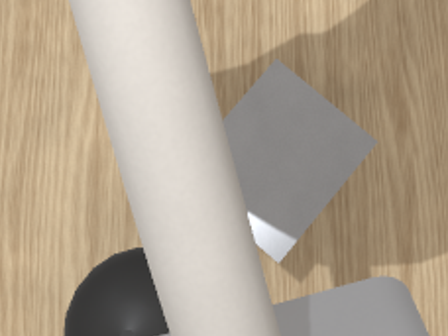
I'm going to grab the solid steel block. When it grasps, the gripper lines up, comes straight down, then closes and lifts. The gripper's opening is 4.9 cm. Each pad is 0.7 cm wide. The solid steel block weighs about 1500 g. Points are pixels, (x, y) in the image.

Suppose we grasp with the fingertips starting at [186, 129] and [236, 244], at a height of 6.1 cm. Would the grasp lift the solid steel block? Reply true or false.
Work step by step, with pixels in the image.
Way in: clear.
Between the pads: nothing. They close 0.3 cm short of it.
Answer: false
